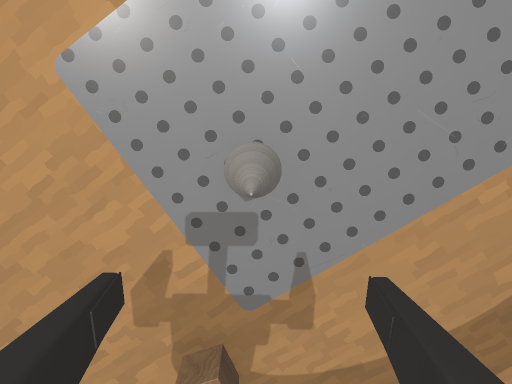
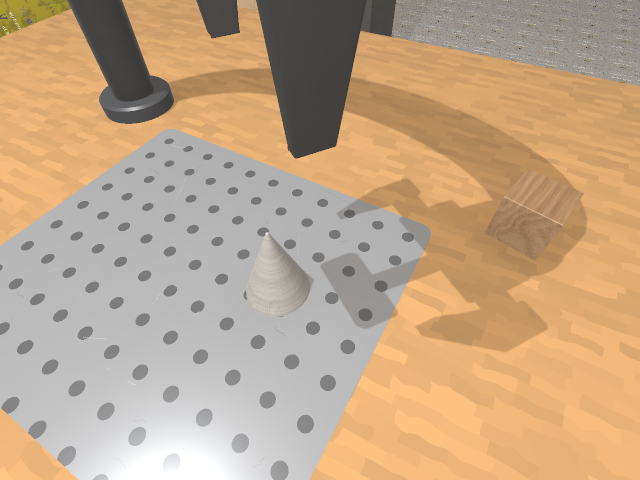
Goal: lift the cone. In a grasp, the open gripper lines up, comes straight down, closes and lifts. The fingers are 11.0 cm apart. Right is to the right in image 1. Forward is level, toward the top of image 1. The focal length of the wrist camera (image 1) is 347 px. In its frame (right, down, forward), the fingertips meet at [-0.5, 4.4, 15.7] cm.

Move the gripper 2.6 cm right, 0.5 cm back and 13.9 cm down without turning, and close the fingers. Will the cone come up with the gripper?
No.
